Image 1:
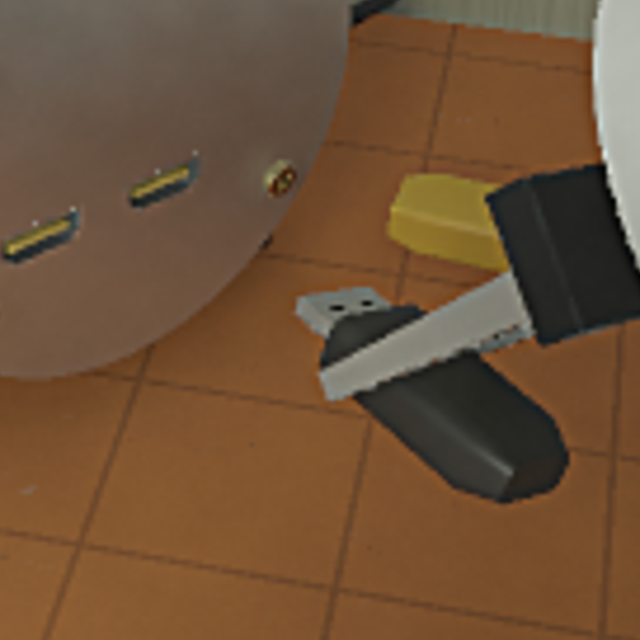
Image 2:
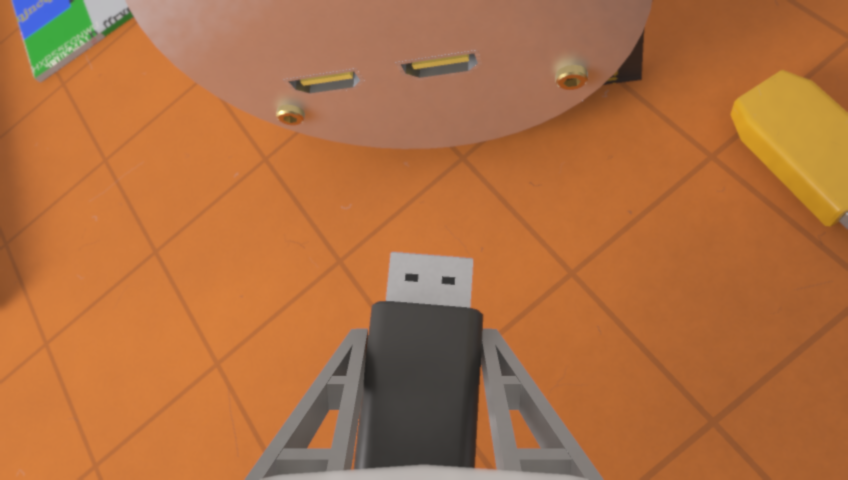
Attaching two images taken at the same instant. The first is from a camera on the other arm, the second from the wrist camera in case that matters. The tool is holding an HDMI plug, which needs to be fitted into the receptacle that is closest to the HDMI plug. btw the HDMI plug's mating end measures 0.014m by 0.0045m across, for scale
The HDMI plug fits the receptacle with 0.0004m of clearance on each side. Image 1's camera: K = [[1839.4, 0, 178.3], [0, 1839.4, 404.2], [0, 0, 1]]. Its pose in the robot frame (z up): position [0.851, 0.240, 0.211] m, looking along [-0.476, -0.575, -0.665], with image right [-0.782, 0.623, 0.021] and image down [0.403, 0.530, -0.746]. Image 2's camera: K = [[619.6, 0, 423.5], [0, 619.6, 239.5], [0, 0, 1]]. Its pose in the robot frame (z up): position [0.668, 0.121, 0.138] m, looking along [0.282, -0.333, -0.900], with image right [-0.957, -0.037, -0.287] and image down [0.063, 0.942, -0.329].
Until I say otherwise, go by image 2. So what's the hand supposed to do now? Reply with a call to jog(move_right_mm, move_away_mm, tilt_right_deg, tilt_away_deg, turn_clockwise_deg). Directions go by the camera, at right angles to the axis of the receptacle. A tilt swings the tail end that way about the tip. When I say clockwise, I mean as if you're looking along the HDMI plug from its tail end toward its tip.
jog(0.4, 0.9, 3, -2, -17)
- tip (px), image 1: (329, 302)
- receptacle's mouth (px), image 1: (165, 185)
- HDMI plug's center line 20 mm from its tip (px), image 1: (416, 377)
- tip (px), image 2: (431, 258)
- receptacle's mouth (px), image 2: (440, 66)
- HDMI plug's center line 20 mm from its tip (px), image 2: (422, 375)
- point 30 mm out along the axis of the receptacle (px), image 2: (435, 208)
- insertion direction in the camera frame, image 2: [0.04, -0.94, 0.33]
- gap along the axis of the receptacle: 39.7 mm
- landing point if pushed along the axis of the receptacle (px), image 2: (438, 63)
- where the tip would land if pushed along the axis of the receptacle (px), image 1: (164, 180)
